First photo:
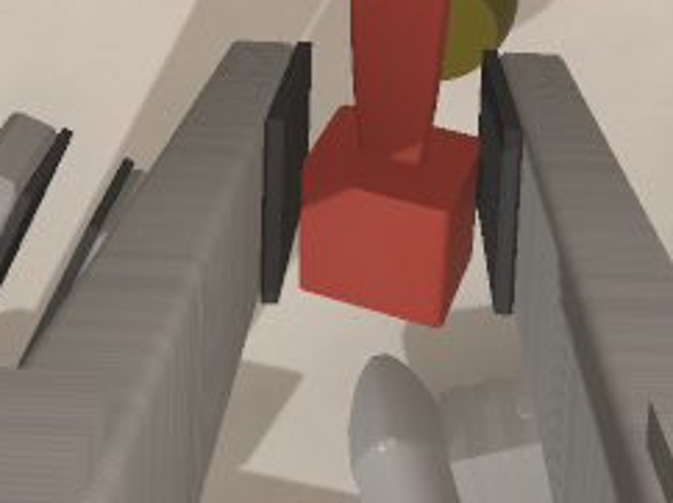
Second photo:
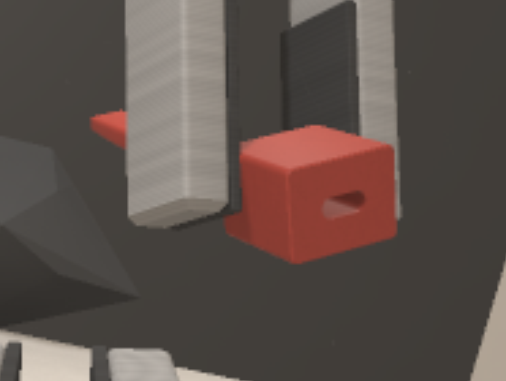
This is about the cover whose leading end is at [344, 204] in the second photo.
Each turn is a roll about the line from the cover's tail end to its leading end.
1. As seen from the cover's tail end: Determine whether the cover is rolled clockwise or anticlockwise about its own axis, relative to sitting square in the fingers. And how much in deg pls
18° clockwise
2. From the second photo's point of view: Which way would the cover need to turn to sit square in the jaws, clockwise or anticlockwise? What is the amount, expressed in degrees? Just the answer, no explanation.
18° clockwise
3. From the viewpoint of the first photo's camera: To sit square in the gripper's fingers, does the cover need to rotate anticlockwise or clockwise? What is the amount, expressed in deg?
18° anticlockwise
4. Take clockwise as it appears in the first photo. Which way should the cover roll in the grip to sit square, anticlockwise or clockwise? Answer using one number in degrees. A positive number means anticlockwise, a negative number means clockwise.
+18
